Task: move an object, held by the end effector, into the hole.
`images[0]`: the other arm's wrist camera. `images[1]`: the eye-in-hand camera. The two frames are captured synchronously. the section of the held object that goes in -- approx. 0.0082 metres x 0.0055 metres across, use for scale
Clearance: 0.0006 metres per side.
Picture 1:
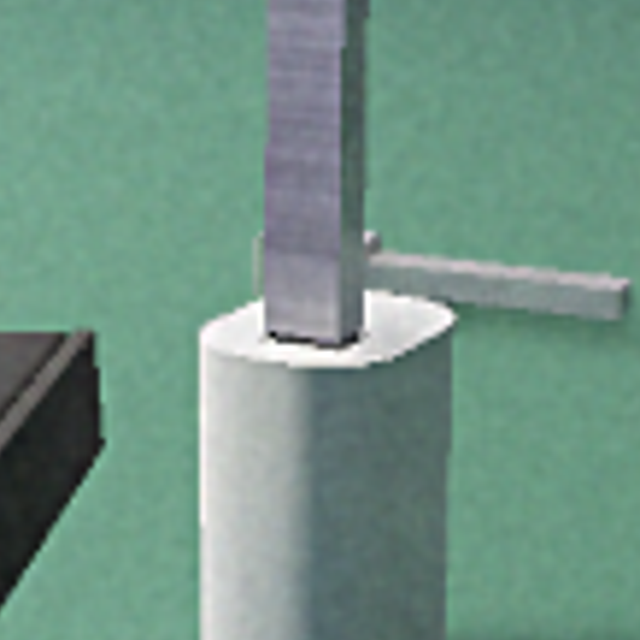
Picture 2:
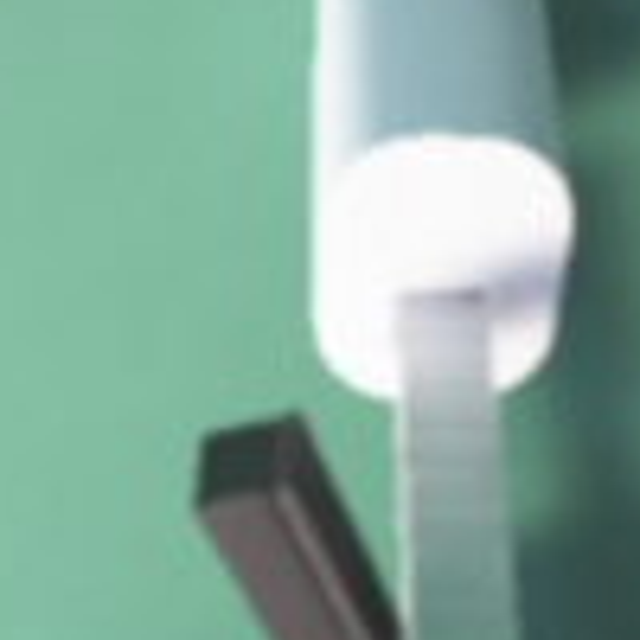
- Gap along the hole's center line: 0.2 mm
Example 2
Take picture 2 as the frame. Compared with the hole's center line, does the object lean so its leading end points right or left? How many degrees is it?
0 deg
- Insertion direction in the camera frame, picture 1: [-0.03, 0.97, 0.23]
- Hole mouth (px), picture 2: x=443, y=321
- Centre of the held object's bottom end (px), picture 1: x=314, y=334
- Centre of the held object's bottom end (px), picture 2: x=440, y=318
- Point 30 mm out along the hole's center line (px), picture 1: x=316, y=34
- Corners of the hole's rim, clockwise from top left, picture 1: x=256, y=339, x=289, y=323, x=371, y=335, x=340, y=352
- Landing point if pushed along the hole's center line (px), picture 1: x=314, y=335
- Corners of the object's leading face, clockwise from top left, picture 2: x=397, y=292, x=488, y=294, x=482, y=343, x=394, y=341
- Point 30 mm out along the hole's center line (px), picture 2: x=458, y=560
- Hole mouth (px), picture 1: x=314, y=337
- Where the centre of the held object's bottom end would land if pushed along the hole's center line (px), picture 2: x=440, y=317
